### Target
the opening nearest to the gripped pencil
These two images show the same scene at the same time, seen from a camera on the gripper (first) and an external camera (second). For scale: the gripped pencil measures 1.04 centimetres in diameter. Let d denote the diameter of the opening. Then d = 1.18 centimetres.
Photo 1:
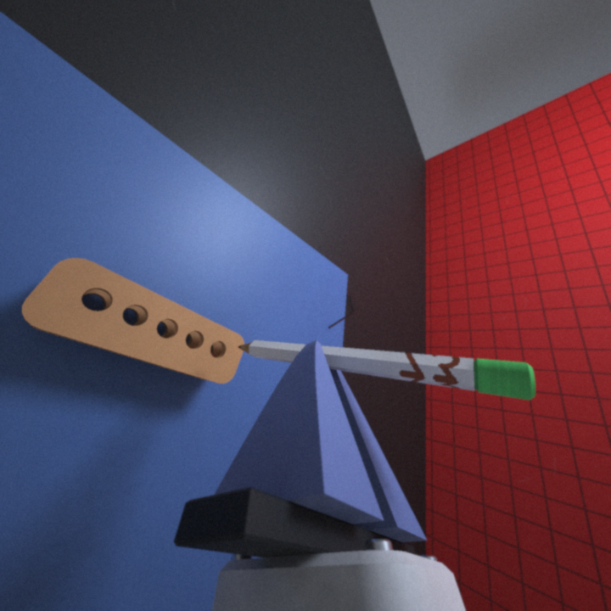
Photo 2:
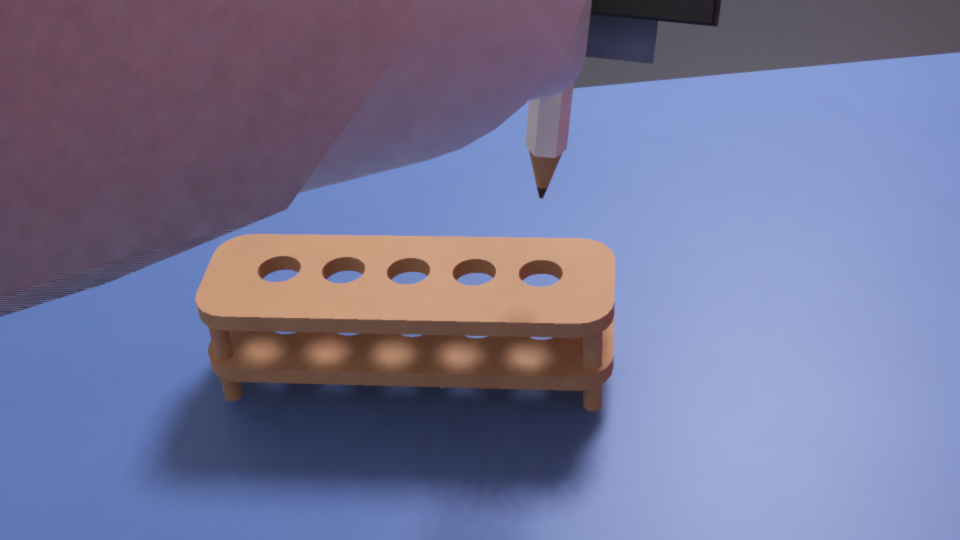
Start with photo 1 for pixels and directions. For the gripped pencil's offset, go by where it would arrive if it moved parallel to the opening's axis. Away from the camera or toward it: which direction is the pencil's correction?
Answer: Toward the camera.

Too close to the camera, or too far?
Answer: Too far.

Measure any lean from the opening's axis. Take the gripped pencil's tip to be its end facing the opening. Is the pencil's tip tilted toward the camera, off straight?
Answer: Yes.

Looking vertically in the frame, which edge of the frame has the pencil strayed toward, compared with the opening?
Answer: The top edge

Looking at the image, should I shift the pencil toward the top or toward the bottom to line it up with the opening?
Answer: Shift it toward the bottom of the image.

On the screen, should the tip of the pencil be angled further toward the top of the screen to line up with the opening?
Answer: No
